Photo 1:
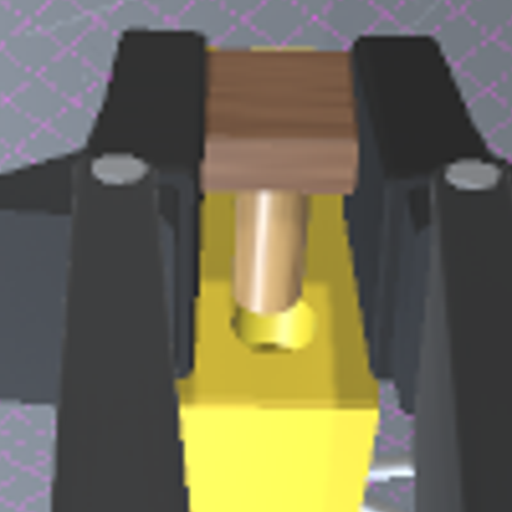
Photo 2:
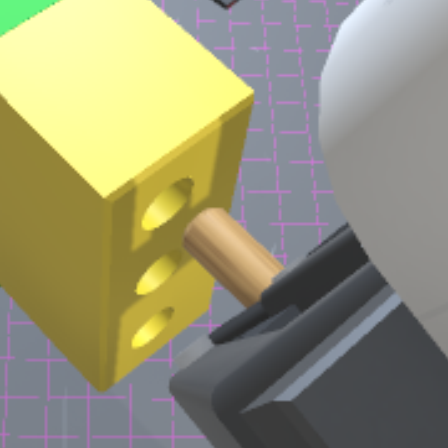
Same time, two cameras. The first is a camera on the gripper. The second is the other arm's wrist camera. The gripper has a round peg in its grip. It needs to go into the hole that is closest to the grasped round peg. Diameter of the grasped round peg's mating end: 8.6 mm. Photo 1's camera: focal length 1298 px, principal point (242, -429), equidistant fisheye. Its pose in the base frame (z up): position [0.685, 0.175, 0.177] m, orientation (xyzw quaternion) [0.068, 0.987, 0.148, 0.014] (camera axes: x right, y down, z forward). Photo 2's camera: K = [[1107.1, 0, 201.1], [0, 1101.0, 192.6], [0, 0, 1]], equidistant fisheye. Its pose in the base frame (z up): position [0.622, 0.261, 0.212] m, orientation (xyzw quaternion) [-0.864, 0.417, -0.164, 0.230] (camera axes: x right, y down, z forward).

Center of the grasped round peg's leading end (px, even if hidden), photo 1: (266, 295)
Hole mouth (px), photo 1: (273, 322)
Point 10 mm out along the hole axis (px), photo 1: (277, 273)
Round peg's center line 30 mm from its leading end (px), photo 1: (278, 124)
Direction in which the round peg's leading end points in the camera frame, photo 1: [-0.03, 0.96, 0.29]
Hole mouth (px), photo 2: (168, 203)
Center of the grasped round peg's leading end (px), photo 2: (198, 223)
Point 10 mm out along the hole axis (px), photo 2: (211, 246)
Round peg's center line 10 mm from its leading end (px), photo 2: (242, 266)
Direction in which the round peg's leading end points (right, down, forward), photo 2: [-0.68, -0.65, 0.34]
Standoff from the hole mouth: 5.7 mm
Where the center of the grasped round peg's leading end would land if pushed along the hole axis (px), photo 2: (173, 199)
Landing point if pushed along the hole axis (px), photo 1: (264, 322)
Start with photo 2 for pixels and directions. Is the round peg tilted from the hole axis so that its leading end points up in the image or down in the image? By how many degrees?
0 degrees
